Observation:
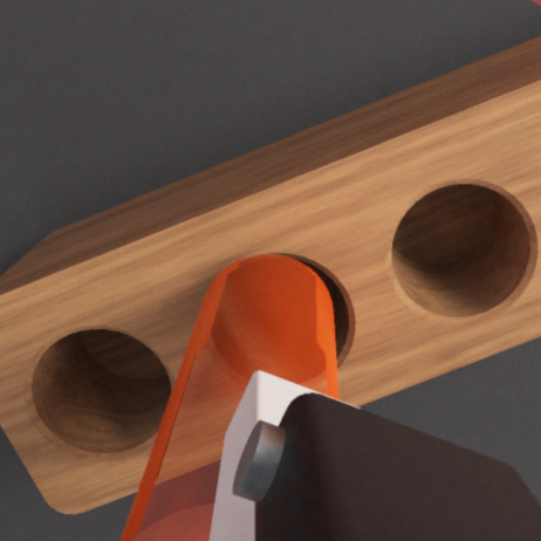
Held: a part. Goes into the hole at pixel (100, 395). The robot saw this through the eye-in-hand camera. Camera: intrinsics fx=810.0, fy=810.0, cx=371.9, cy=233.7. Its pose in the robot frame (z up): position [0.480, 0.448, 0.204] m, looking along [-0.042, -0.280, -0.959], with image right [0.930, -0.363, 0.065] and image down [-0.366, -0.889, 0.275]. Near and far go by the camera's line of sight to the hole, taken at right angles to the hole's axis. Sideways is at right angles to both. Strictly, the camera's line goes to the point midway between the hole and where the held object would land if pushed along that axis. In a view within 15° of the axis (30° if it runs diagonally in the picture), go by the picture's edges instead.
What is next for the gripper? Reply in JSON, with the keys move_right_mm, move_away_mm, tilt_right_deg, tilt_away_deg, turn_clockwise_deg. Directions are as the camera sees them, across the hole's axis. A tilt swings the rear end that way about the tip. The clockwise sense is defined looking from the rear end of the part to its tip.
{"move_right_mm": -24.7, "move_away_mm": 28.5, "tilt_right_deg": -1, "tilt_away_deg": -1, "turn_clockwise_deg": 0}

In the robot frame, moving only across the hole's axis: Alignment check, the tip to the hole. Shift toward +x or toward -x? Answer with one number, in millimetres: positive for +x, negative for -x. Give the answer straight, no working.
-37.5

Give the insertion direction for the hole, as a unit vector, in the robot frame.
[0.00, 0.00, -1.00]

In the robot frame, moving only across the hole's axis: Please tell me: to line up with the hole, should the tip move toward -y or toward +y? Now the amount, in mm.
3.6 mm -y

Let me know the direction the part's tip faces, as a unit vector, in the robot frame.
[0.00, 0.02, -1.00]
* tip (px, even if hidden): (268, 313)
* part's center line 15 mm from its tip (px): (263, 346)
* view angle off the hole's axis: 30°
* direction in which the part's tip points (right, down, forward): [-0.07, -0.29, 0.95]
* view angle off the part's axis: 23°
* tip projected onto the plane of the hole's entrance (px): (268, 311)
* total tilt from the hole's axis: 1°
